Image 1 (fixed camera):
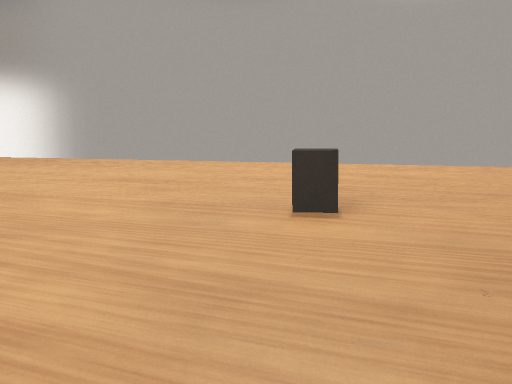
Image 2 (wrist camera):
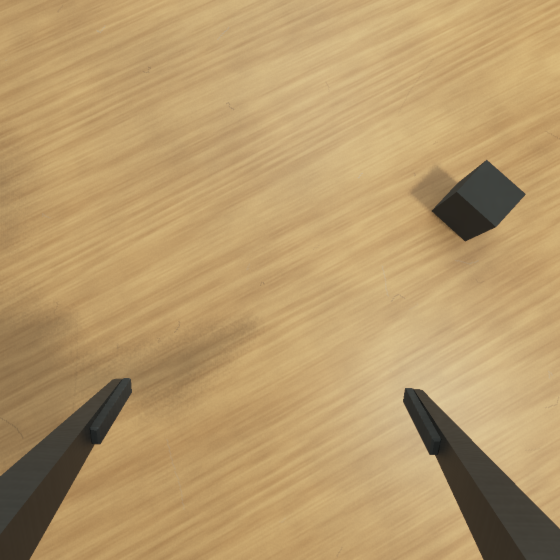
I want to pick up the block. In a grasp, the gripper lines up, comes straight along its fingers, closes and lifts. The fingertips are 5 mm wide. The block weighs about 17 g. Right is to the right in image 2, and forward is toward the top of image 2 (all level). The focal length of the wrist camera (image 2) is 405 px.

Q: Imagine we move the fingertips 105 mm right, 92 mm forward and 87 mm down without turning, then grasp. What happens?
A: It's held firmly, and lifts cleanly.
